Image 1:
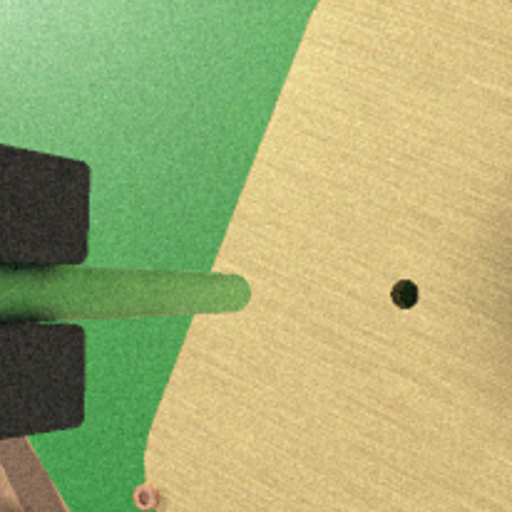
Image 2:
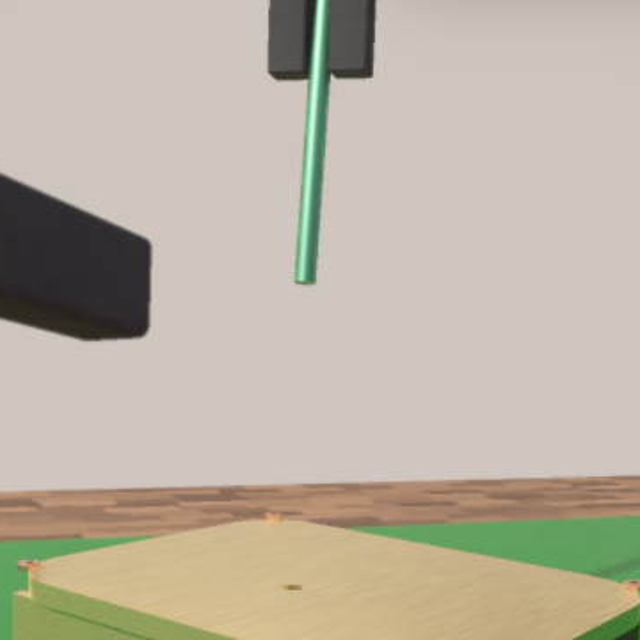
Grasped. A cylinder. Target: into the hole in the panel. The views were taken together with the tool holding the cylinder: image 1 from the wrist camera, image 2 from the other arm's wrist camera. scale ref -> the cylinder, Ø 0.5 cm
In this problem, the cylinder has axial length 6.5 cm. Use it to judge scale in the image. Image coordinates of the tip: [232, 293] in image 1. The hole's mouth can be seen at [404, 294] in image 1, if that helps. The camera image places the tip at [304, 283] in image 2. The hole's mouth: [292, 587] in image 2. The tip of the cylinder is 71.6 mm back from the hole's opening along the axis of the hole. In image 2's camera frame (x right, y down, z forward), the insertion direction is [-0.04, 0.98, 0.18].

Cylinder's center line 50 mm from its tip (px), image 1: [31, 292]
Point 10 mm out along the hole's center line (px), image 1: [388, 294]
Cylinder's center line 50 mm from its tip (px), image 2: [320, 59]
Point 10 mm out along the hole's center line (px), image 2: [294, 546]
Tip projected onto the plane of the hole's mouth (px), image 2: [292, 587]
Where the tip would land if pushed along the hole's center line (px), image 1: [404, 294]

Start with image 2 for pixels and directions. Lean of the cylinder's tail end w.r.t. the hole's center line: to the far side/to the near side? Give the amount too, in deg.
Far side, 6.3 deg

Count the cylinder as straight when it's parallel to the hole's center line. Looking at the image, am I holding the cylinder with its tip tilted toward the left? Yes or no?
Yes

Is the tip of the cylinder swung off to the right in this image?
No.
